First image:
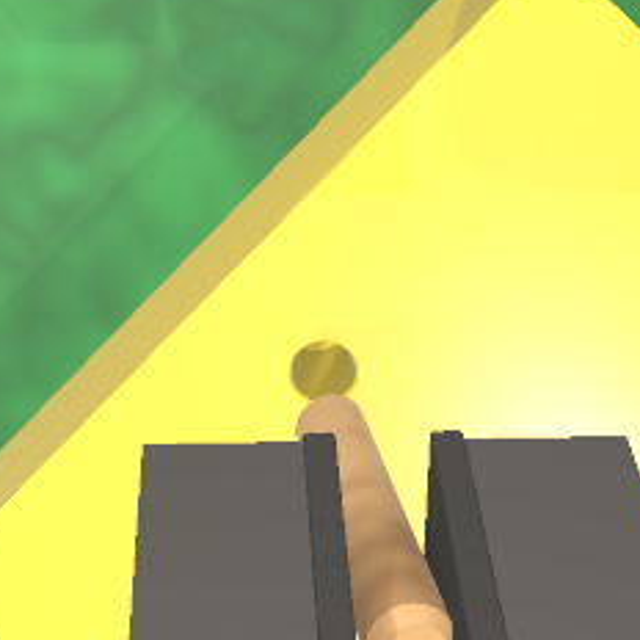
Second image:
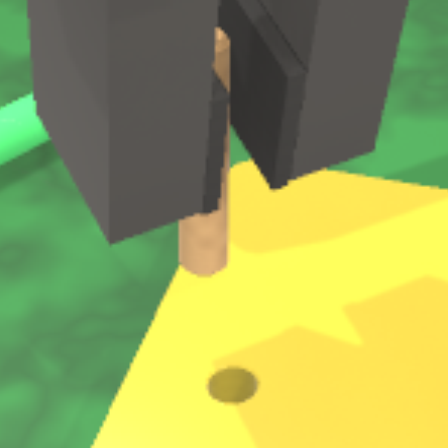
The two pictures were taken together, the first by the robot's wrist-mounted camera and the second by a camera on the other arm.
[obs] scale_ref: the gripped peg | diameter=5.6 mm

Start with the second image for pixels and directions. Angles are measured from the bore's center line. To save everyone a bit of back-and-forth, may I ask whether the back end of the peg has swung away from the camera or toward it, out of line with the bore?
Away

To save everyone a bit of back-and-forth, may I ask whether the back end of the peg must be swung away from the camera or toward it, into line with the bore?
Toward

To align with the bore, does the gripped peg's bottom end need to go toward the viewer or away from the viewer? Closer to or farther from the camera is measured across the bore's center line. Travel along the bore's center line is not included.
Toward
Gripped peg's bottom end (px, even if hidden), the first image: [329, 424]
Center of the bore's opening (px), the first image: [323, 373]
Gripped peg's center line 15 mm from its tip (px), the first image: [366, 525]
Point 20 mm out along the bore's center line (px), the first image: [341, 500]
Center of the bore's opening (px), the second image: [232, 383]
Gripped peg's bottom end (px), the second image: [203, 265]
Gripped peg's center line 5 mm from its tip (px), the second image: [203, 229]
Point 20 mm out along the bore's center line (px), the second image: [223, 260]
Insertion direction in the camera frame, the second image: [-0.03, 0.69, 0.72]
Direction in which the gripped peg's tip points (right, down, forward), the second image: [-0.08, 0.76, 0.64]
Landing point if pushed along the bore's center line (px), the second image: [212, 363]
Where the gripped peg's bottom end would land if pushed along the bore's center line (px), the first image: [316, 330]

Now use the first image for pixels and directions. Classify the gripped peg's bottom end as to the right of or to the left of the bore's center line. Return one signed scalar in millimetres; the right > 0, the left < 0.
-0.1
